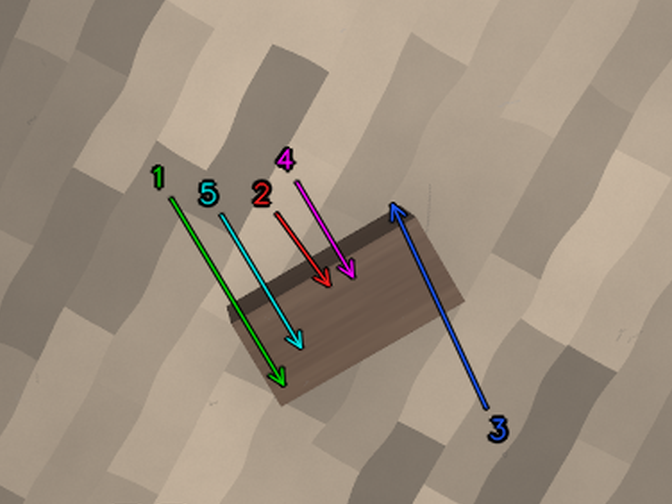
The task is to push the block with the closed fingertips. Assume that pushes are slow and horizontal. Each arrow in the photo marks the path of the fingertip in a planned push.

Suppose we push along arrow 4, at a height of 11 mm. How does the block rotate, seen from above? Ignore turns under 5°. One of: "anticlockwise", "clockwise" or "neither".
clockwise

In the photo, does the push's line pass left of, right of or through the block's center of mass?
Right of it

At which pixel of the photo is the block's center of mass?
(342, 304)

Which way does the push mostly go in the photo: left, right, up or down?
down

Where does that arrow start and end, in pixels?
From (297, 182) to (352, 276)
